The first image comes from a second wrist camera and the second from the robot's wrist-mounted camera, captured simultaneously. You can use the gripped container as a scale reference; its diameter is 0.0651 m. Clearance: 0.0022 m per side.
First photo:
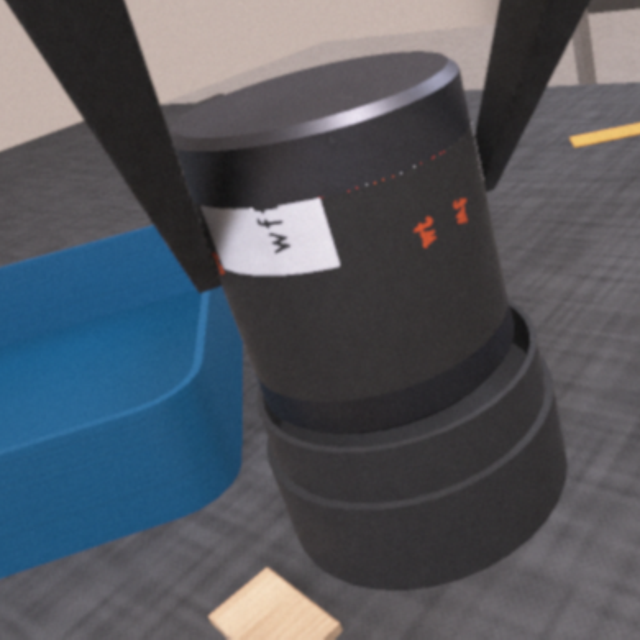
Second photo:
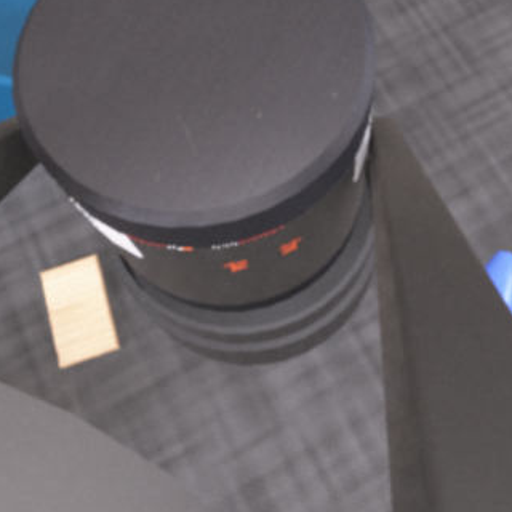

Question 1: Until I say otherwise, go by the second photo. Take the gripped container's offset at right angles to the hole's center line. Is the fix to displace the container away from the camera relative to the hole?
No

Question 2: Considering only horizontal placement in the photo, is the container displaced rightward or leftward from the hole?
It's displaced leftward.

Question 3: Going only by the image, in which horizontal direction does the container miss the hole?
Leftward
